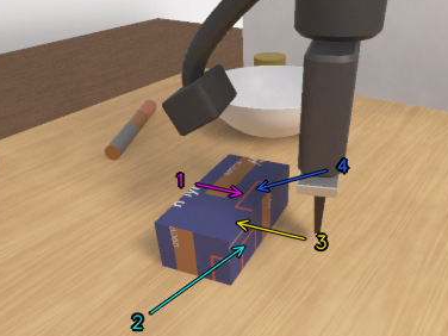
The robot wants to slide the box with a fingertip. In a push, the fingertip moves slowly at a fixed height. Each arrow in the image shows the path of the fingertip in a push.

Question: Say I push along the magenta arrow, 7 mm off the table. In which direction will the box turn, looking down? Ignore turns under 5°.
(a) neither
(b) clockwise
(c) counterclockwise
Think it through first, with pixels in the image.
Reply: The push goes from (196, 184) to (240, 193).
In the image, it goes mostly right.
The center of mass is at (229, 212). Projected to the push's height, it's at (230, 224).
The push's line passes above the center of mass.
Pushing right, above the center of mass, turns it clockwise.
Answer: b
